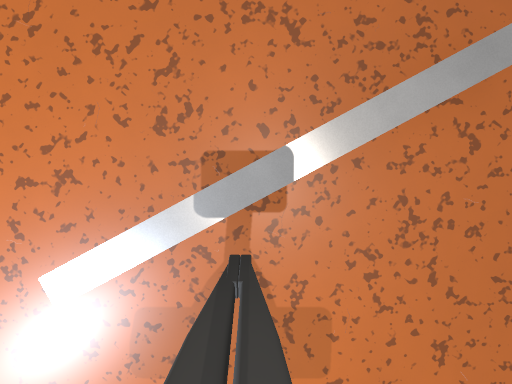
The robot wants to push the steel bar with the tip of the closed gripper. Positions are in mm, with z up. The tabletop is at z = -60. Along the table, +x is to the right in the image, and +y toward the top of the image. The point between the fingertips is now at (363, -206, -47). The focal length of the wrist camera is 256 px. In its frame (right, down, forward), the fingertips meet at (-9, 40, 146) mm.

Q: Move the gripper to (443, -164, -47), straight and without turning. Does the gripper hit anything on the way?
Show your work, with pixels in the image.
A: Path of the gripper's tip: (240, 262) to (382, 188)
Height above the table: 13 mm to 13 mm
Nothing is in the way.
Answer: No

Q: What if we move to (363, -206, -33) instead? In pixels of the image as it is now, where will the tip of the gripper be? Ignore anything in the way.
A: (238, 270)

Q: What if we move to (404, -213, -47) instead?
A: (312, 274)

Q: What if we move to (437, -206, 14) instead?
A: (451, 318)

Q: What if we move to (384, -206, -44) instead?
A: (278, 263)

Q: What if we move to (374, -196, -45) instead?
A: (259, 245)
